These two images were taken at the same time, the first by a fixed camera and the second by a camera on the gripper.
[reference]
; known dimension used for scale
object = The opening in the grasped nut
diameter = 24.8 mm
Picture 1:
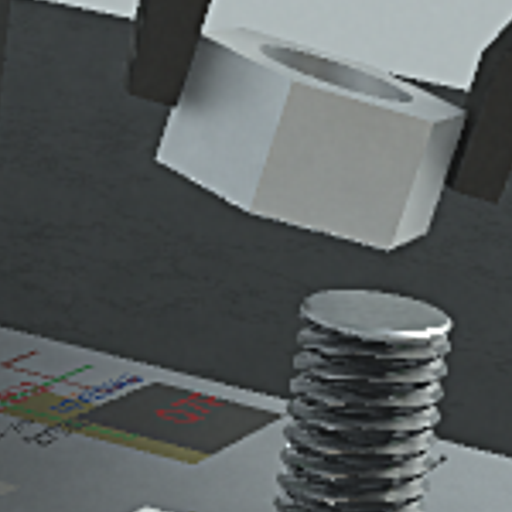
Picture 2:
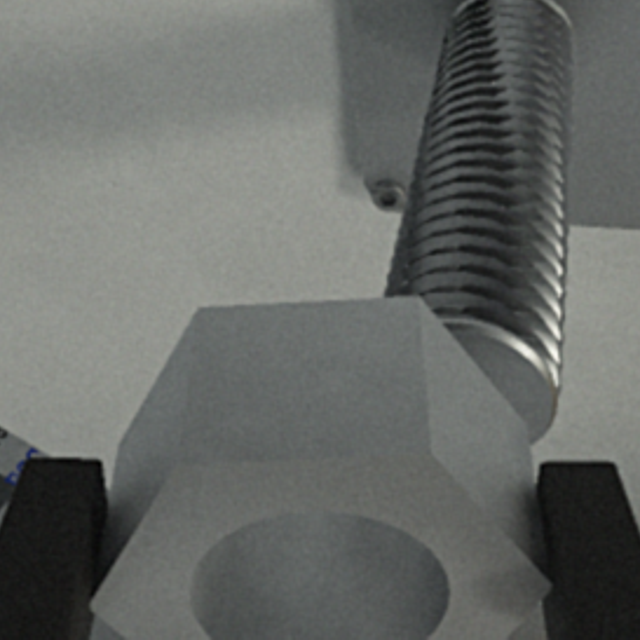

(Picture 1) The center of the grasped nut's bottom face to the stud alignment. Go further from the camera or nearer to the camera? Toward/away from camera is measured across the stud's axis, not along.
Nearer
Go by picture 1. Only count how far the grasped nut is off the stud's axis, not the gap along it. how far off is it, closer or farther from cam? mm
farther, 4.3 mm
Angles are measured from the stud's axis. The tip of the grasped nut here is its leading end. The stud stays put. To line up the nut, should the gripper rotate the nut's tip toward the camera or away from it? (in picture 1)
Rotate the tip 2° away from the camera.
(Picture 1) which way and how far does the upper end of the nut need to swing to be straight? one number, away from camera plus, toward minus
-2°
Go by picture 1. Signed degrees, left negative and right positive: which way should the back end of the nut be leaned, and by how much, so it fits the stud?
-11°
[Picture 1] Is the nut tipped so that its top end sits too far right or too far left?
right
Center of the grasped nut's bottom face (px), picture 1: (293, 197)
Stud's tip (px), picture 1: (378, 310)
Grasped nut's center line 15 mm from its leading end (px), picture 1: (324, 106)
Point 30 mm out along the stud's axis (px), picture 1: (405, 120)
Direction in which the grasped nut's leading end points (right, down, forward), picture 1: [-0.33, 0.93, 0.17]
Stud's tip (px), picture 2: (460, 398)
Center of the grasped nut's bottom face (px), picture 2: (321, 432)
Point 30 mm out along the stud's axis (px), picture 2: (430, 617)
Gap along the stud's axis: 14.7 mm
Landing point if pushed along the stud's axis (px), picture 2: (345, 339)
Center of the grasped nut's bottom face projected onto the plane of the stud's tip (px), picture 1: (281, 289)
